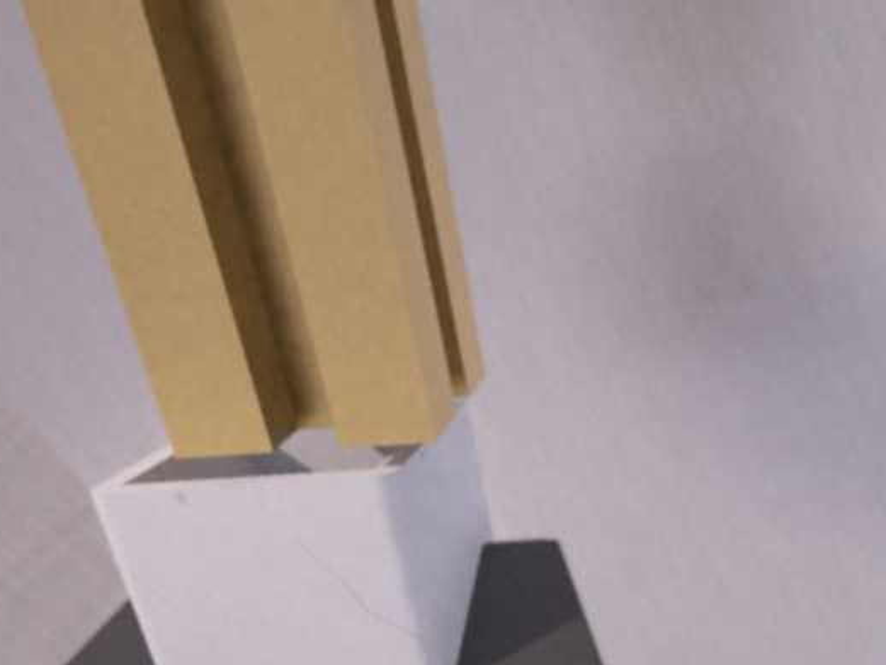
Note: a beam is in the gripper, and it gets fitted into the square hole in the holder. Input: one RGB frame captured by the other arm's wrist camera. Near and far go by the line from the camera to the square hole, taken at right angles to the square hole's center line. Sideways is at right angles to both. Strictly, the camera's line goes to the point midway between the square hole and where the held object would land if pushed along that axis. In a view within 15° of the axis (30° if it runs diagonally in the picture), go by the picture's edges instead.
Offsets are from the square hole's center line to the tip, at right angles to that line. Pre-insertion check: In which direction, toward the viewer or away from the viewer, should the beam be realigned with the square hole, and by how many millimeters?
Away from the viewer, 2.6 mm
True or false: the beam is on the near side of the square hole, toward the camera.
True
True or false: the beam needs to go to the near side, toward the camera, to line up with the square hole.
False
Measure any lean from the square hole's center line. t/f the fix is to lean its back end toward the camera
false
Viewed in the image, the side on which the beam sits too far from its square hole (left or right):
Right
